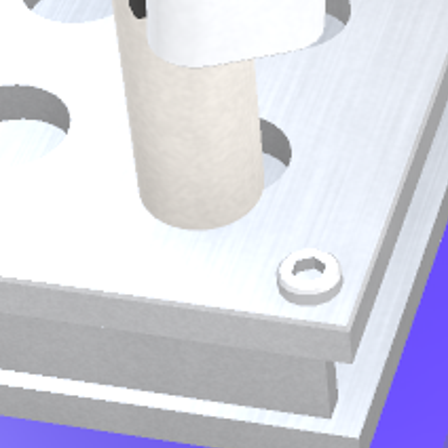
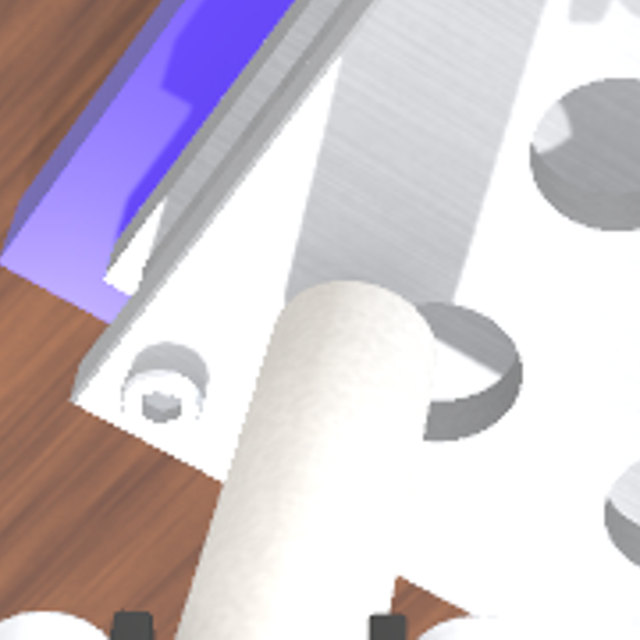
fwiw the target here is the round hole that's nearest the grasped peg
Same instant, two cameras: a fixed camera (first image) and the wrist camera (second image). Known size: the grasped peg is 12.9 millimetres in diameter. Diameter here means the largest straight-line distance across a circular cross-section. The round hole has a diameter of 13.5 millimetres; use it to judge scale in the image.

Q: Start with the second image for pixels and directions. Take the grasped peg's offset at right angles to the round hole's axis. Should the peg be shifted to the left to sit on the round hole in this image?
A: No

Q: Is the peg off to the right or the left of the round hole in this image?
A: The left

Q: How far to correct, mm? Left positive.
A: -6.5 mm

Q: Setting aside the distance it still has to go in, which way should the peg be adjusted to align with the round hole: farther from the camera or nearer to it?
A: Farther

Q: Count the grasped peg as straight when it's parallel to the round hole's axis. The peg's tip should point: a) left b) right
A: a
